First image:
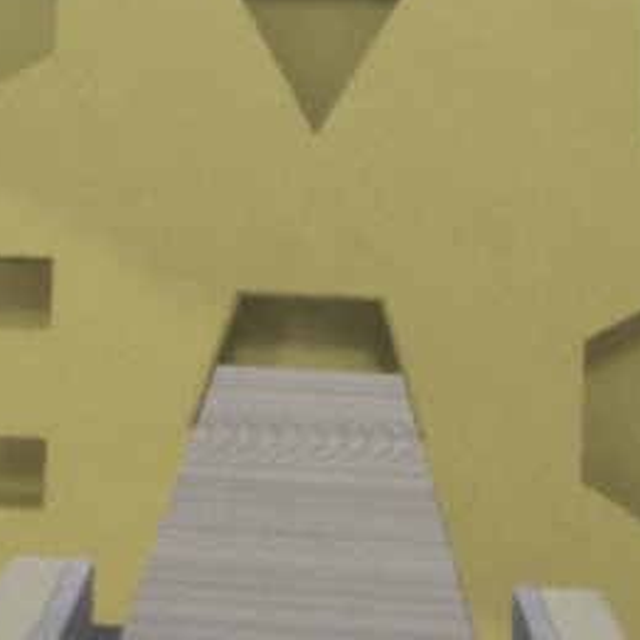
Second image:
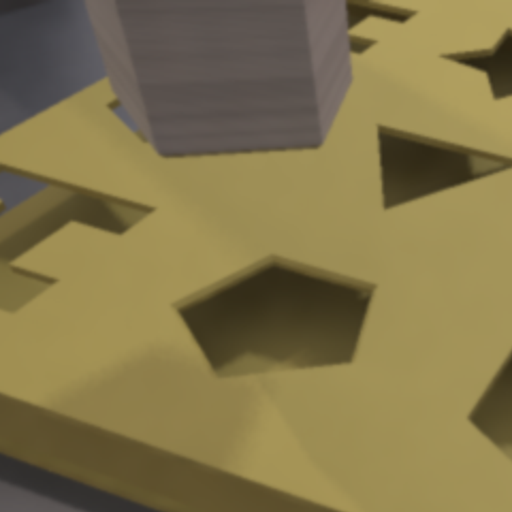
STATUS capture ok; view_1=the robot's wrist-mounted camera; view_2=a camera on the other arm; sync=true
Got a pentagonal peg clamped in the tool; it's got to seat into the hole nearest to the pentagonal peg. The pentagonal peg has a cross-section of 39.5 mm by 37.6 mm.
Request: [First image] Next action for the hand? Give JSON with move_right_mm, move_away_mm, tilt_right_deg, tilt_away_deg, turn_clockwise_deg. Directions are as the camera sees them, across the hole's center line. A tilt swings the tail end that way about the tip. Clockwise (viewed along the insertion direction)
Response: {"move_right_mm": 0.0, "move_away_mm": 0.2, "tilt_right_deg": 0, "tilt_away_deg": 0, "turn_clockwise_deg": 0}
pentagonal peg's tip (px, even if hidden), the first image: (305, 493)
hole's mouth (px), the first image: (307, 397)
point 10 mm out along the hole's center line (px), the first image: (307, 416)
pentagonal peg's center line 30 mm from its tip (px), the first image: (300, 612)
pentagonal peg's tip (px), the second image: (239, 108)
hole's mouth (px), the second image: (278, 314)
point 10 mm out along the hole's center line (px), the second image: (270, 271)
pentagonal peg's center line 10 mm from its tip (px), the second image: (226, 45)
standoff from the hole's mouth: 41.4 mm
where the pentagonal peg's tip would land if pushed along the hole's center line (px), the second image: (279, 313)
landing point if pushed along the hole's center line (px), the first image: (307, 396)
